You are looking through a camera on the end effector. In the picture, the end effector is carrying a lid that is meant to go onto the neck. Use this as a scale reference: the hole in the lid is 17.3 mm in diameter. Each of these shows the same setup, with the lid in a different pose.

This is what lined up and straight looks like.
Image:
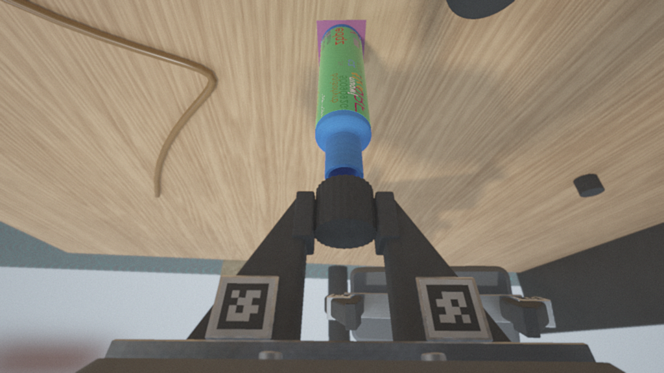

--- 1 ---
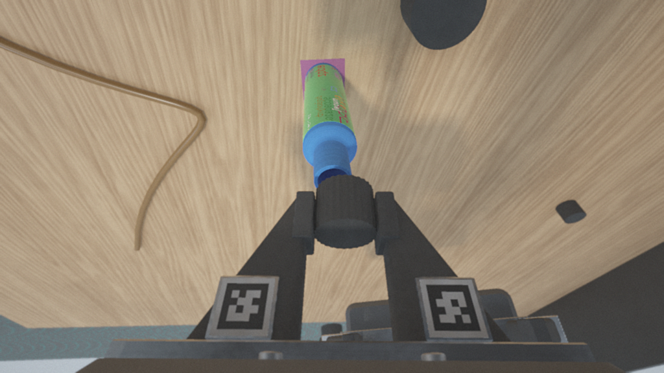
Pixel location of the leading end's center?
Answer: (344, 192)
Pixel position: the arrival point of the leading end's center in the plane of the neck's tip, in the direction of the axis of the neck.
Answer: (342, 180)

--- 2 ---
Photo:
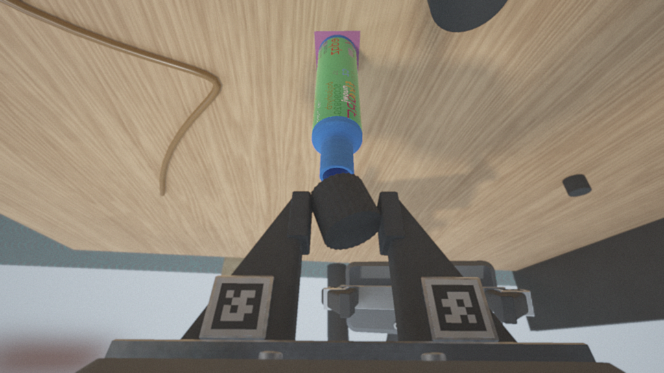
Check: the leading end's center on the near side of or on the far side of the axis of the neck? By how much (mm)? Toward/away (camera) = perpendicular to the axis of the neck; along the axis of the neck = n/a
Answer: near side, 10 mm
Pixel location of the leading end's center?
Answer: (336, 193)
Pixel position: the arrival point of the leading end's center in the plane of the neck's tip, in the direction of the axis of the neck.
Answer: (336, 161)

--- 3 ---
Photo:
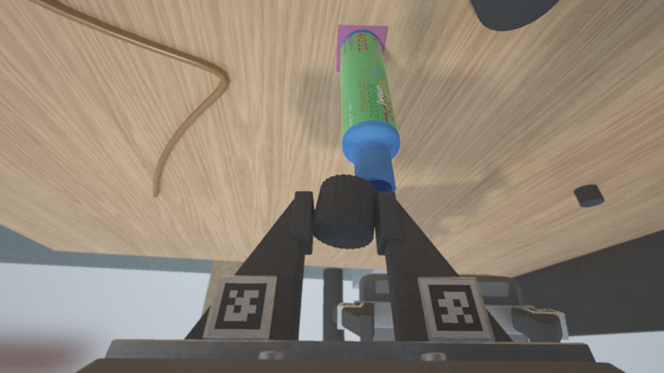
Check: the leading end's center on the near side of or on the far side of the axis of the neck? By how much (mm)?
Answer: near side, 2 mm
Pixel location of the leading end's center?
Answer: (348, 192)
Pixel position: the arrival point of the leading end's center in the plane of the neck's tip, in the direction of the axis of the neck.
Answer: (348, 189)

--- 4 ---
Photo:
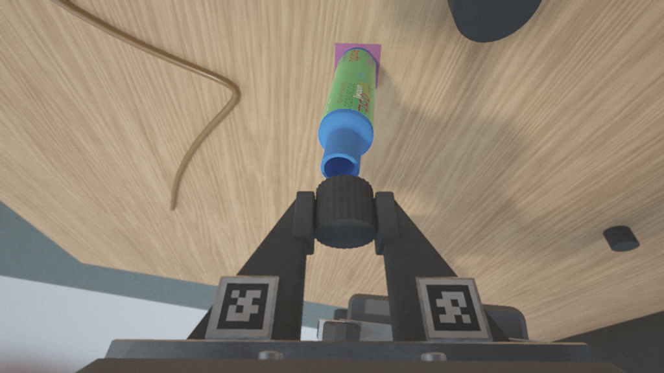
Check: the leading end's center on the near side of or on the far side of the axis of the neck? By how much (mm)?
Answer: far side, 4 mm
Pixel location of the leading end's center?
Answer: (344, 192)
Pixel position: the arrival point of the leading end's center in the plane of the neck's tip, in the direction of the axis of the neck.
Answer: (346, 178)

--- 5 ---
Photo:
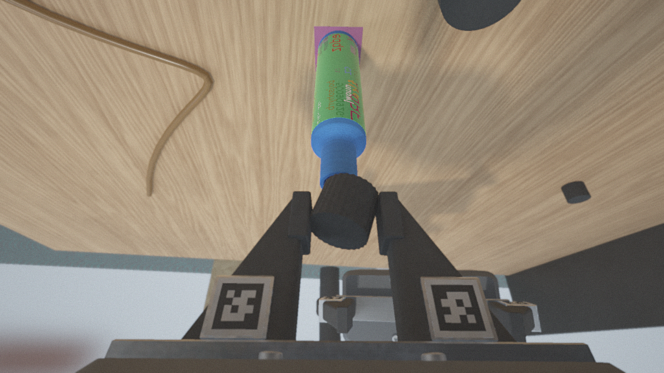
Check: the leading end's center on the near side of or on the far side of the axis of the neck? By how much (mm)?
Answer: near side, 3 mm
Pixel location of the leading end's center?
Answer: (351, 193)
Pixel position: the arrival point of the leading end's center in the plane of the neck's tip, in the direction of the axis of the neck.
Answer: (350, 179)
